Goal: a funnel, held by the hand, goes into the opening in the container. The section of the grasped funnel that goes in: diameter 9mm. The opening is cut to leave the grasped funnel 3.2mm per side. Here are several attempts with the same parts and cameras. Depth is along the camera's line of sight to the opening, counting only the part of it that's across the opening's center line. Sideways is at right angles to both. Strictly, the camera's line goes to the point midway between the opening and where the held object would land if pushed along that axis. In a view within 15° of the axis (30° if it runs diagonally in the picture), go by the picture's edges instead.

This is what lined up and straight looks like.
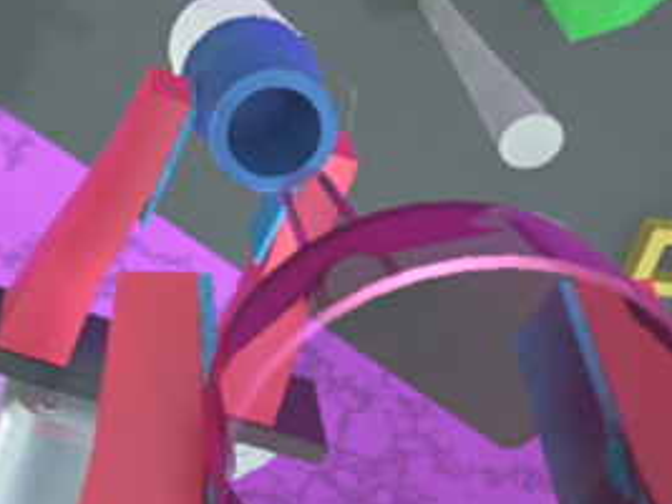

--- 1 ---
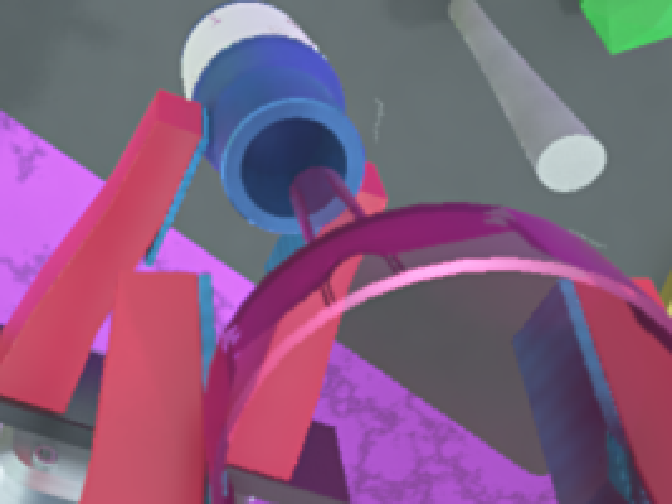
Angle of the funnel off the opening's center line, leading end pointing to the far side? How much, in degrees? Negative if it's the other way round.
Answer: 0
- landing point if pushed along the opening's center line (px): (304, 166)
